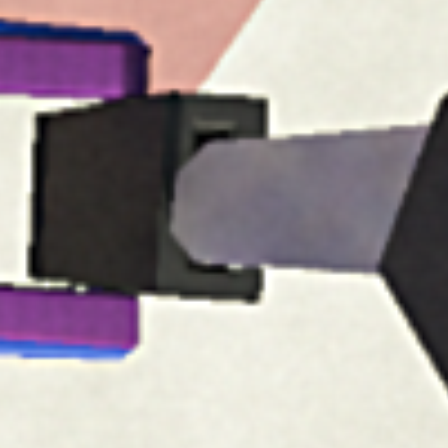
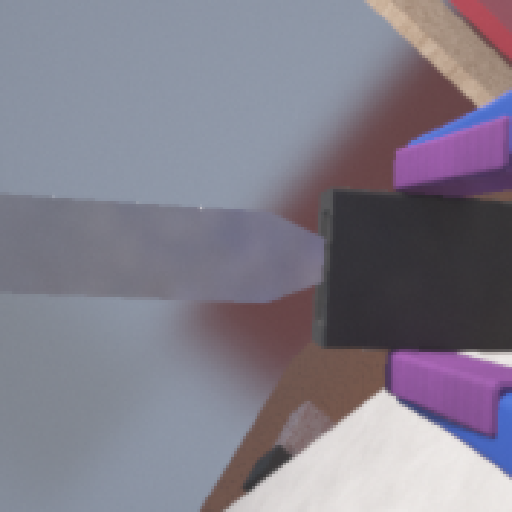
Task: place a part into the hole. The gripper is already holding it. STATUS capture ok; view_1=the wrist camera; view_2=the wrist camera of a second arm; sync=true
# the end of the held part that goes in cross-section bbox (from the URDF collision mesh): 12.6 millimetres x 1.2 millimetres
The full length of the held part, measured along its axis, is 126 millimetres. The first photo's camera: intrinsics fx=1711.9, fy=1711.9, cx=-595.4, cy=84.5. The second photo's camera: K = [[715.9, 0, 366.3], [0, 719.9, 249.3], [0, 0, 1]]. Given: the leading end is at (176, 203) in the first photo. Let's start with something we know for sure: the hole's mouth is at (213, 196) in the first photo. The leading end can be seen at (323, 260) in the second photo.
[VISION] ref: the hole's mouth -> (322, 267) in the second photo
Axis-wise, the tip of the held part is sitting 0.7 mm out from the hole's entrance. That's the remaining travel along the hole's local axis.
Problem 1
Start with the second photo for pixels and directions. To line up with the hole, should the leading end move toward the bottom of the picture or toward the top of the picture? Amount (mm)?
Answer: Down, 1.0 mm
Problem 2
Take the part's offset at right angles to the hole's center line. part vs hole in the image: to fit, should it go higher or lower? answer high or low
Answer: low
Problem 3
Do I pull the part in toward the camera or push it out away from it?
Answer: Push it out away from the camera, 4.3 mm.
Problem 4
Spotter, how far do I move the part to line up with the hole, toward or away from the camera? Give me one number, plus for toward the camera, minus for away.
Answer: -4.3 mm
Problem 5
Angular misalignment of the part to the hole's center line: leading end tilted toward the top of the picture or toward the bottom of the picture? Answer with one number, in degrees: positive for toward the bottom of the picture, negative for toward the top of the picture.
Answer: 0
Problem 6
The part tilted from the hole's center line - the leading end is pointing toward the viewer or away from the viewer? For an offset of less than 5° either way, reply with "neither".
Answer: neither
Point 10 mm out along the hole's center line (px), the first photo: (255, 196)
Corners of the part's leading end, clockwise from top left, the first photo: (176, 174), (182, 175), (175, 231), (170, 231)
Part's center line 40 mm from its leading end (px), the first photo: (368, 201)
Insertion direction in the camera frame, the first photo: [0.03, 0.07, 1.00]
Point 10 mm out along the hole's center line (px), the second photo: (254, 263)
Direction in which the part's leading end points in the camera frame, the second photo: [0.97, 0.06, 0.23]
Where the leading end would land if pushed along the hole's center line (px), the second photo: (327, 260)
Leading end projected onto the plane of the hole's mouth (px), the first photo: (173, 203)
